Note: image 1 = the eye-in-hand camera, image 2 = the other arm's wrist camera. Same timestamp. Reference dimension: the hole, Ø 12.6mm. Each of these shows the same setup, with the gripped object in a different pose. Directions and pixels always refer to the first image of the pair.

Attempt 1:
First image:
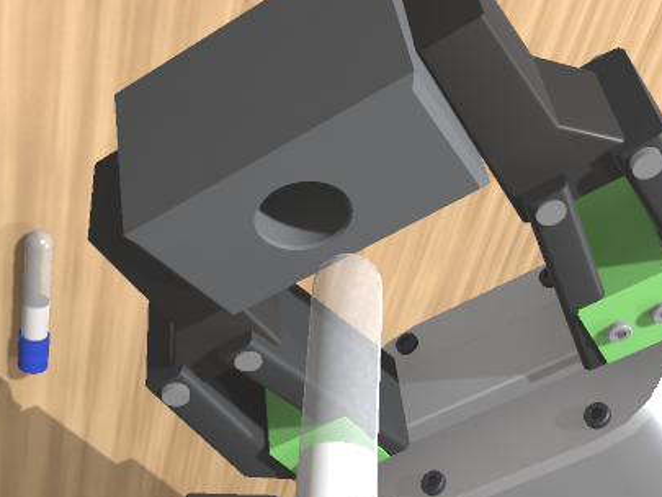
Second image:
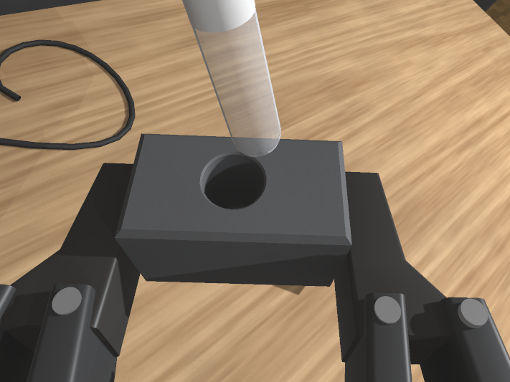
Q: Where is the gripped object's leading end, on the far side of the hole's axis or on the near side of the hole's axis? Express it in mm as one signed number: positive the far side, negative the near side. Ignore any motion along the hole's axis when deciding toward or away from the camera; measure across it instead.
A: -3

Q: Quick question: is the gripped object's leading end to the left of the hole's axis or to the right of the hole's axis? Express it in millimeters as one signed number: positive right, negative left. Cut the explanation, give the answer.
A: +5

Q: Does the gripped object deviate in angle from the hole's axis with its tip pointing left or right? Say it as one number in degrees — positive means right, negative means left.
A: +12

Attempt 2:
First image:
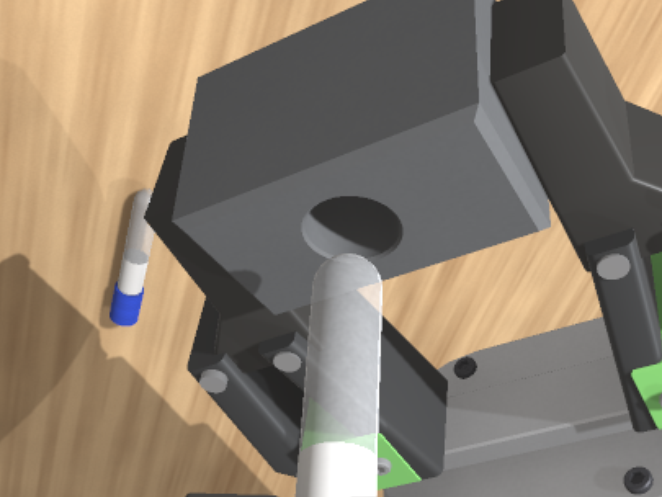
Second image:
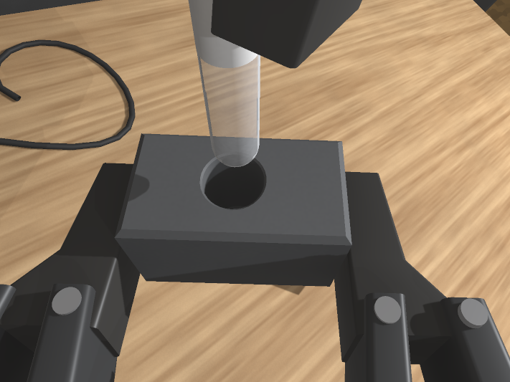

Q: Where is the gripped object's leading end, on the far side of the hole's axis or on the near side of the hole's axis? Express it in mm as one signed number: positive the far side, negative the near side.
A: -2

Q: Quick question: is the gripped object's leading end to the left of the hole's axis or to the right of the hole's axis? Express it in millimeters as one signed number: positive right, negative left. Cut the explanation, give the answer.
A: 0

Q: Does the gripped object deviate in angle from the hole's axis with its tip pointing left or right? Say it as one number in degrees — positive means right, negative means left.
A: 0

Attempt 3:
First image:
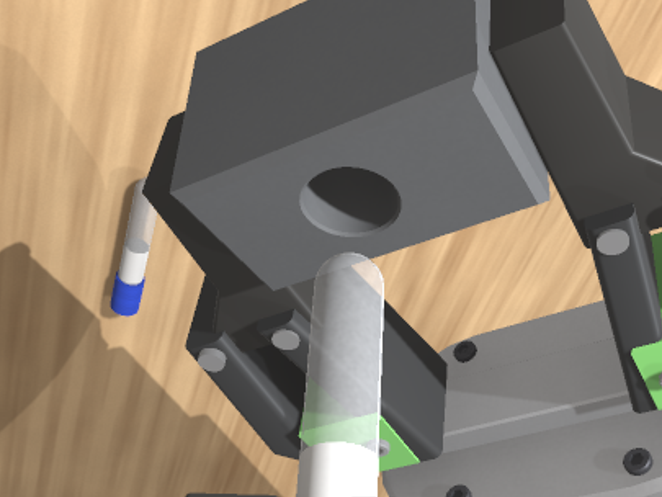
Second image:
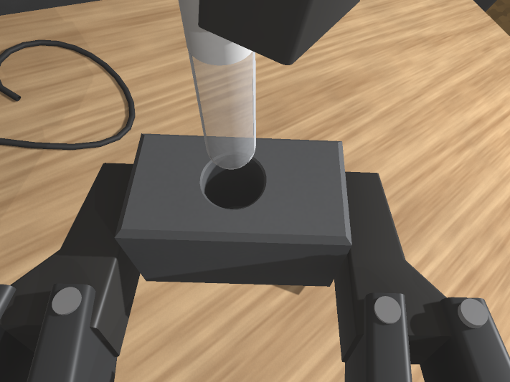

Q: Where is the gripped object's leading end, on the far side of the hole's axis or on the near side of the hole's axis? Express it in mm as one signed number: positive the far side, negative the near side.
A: 0

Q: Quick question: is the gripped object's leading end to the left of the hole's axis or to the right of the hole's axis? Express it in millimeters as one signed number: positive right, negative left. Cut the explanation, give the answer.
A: 0

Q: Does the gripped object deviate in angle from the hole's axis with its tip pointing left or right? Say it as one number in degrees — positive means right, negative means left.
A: 0

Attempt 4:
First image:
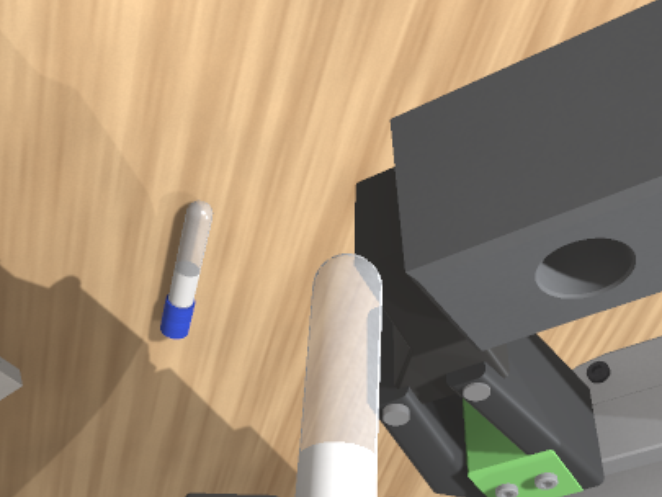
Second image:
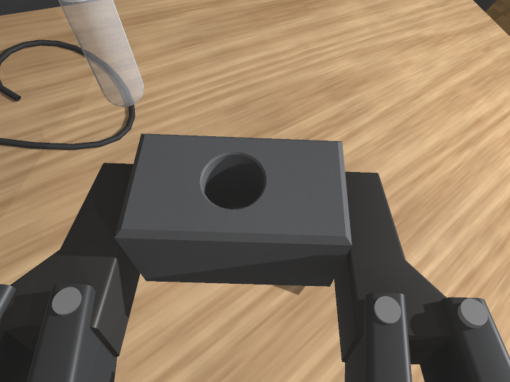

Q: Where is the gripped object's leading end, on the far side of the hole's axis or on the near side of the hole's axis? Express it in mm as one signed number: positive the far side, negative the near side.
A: -10

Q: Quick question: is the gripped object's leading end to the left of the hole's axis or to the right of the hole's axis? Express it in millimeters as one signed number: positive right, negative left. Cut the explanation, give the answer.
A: -30

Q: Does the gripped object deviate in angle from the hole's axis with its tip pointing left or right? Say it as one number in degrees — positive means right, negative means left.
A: +5

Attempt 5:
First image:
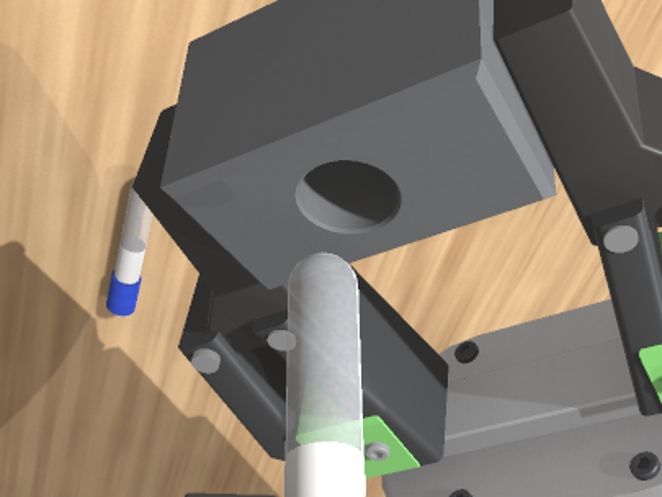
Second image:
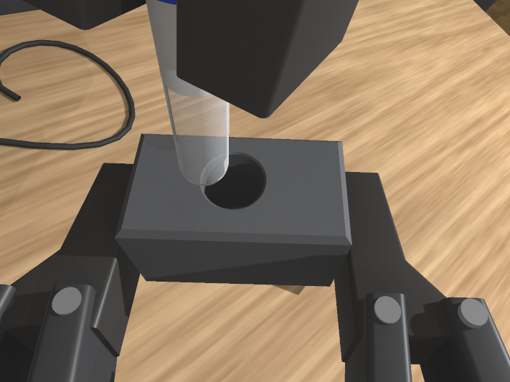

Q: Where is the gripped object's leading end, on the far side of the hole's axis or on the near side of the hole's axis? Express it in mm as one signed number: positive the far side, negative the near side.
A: +5

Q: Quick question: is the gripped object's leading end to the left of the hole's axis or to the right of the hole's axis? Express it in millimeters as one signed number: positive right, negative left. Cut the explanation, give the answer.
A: -3

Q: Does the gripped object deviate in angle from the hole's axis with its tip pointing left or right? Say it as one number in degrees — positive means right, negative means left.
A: -4
